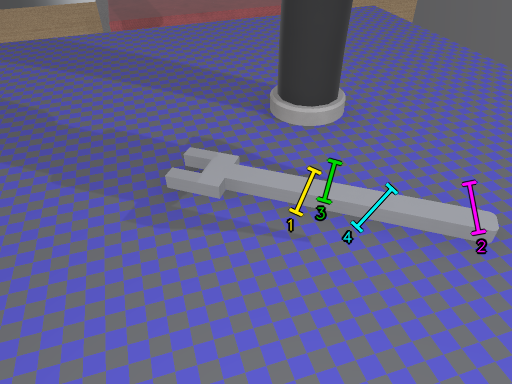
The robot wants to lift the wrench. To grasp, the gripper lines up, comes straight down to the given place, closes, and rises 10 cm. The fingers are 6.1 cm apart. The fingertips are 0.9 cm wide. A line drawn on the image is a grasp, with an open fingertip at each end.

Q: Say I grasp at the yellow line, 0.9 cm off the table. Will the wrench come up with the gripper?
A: Yes
